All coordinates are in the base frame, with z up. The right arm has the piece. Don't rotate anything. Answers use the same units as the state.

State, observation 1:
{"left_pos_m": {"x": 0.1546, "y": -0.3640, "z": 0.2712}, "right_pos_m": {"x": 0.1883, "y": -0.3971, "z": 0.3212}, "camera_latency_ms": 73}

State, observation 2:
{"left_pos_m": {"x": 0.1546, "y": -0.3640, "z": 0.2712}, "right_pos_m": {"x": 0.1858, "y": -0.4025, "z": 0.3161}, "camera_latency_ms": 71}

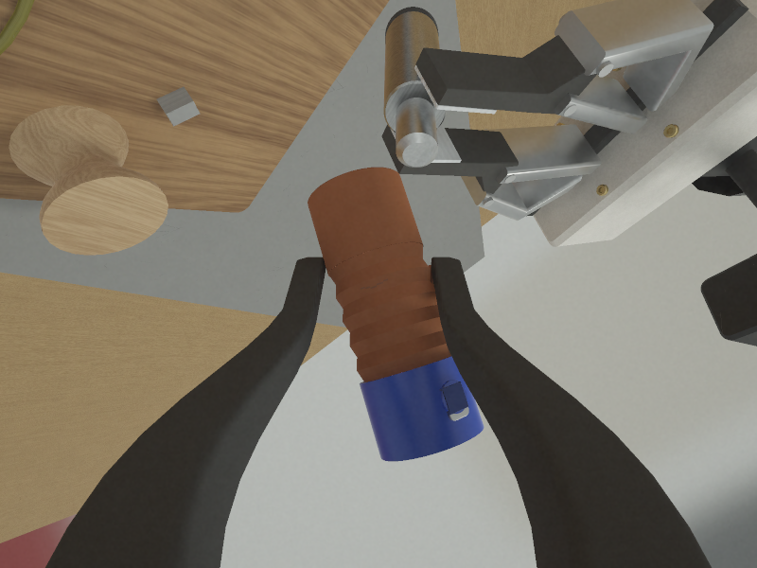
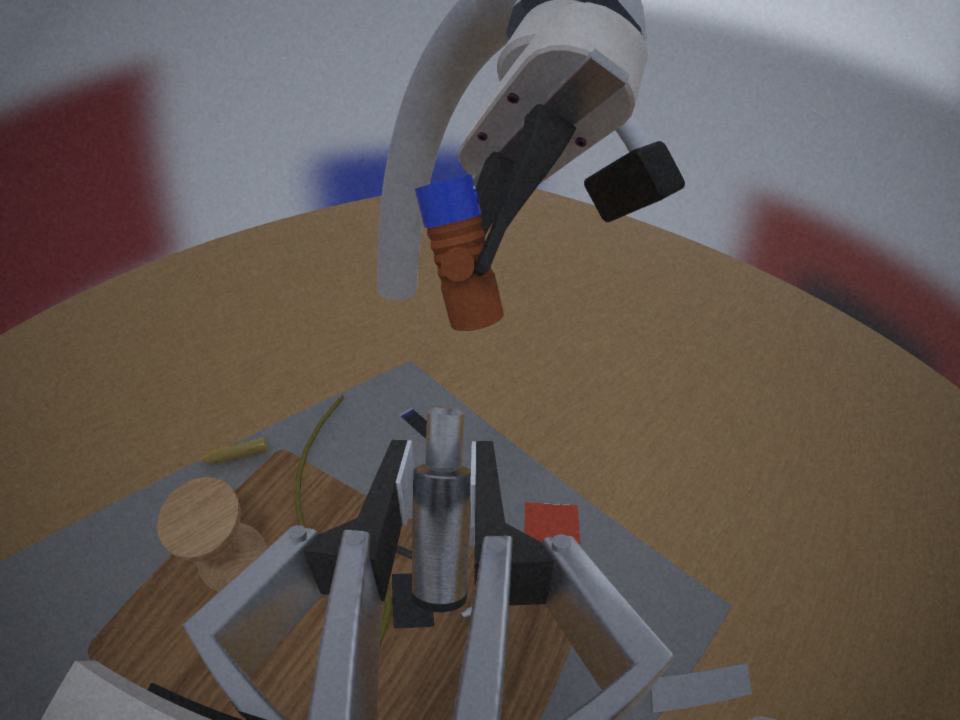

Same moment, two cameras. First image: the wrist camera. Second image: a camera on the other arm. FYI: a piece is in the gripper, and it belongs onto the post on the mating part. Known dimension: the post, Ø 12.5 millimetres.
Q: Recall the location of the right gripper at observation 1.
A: {"x": 0.1883, "y": -0.3971, "z": 0.3212}
